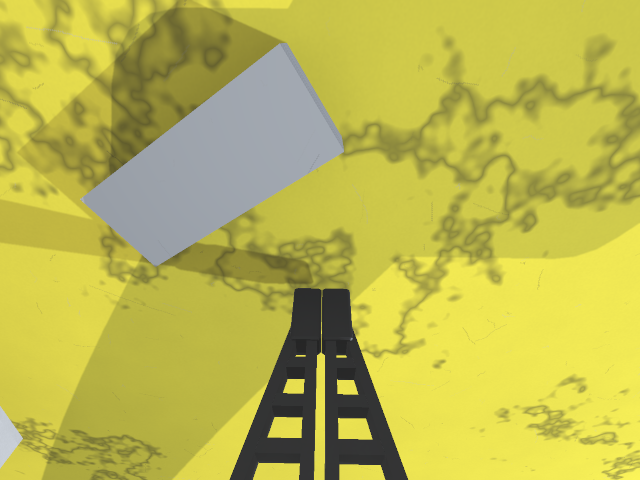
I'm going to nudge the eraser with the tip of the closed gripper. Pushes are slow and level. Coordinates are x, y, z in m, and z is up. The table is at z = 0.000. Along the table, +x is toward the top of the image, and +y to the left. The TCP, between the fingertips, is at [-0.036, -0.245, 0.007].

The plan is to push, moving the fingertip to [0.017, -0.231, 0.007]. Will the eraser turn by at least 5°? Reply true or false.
true

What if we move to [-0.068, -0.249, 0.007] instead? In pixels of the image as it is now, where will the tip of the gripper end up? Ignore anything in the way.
[331, 362]

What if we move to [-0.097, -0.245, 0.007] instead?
[321, 407]

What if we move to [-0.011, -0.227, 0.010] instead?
[251, 232]

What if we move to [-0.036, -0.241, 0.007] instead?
[306, 296]
